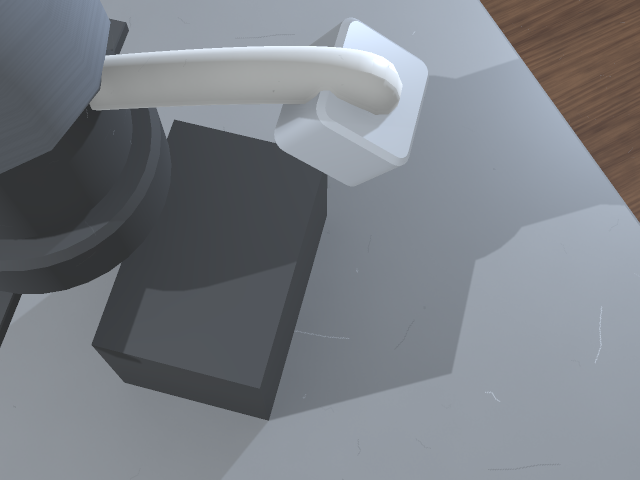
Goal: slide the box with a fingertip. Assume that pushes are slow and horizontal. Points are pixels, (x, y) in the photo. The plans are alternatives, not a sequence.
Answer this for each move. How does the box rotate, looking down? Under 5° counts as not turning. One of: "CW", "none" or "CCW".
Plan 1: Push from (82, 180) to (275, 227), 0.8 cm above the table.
CW
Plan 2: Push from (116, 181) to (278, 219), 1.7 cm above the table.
CW
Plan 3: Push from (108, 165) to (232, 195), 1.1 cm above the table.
CW
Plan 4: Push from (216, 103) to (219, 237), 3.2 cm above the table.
none
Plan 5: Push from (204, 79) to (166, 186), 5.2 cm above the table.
CCW
